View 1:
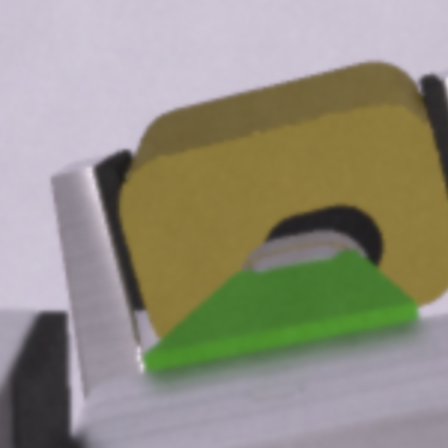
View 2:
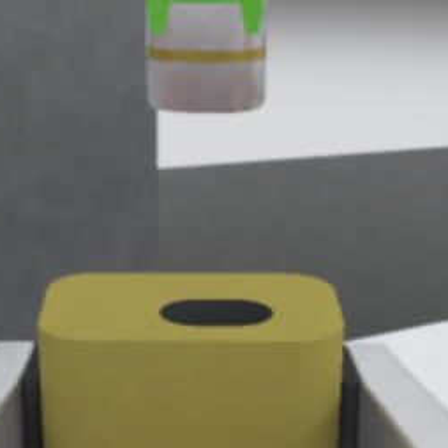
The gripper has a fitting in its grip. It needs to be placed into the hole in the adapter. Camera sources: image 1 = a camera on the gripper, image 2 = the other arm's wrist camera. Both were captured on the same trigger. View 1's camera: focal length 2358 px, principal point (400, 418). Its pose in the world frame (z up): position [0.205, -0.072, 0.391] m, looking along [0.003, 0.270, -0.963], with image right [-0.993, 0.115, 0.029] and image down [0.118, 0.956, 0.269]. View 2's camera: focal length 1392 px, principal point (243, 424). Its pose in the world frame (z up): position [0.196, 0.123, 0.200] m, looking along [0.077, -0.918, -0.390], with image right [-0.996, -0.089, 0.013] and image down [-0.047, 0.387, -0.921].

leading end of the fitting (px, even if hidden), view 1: (304, 277)
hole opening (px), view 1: (323, 251)
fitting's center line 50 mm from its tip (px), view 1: (297, 440)
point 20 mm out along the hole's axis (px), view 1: (324, 298)
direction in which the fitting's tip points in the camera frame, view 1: [-0.03, -0.30, 0.95]
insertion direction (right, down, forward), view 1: [-0.04, -0.30, 0.95]
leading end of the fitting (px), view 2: (206, 104)
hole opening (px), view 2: (216, 312)
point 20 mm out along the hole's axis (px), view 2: (217, 132)
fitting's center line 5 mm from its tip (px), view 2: (206, 56)
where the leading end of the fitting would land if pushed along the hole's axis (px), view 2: (205, 303)
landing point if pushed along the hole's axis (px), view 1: (305, 226)
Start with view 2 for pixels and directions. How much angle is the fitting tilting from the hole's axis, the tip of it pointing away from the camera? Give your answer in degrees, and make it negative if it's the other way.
0
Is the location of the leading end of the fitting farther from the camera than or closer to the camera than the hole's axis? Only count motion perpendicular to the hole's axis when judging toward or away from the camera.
farther
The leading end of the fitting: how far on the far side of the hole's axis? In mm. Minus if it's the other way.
3.0
